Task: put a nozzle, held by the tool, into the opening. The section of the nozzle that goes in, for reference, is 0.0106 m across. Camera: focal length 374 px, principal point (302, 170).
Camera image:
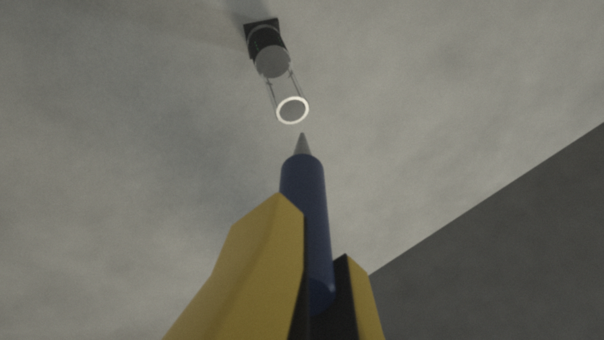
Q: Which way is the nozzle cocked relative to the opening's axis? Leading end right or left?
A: right
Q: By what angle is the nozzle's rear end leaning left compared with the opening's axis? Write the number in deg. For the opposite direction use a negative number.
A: 9
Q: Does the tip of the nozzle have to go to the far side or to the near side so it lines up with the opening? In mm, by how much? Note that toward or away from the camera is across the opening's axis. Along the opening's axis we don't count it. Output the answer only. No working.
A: 1.9 mm to the near side
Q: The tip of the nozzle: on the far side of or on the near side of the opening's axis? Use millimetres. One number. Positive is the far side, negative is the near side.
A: 1.9
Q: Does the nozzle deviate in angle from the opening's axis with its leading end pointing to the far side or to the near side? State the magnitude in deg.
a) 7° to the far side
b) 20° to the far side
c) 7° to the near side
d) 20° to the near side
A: b
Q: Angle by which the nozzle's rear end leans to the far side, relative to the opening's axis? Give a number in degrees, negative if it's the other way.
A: -20
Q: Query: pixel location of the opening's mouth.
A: (292, 110)
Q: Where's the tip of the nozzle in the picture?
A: (302, 134)
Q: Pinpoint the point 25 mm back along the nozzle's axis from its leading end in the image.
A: (302, 163)
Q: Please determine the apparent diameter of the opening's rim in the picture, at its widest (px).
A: 27
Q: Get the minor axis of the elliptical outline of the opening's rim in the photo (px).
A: 21
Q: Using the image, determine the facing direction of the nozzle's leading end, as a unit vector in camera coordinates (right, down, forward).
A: [0.00, -0.51, 0.86]
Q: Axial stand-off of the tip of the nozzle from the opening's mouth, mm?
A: 14.9 mm
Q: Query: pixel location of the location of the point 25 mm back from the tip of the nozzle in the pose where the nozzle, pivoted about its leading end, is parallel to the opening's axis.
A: (319, 175)
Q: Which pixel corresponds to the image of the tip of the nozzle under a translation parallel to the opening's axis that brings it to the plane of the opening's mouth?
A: (293, 113)
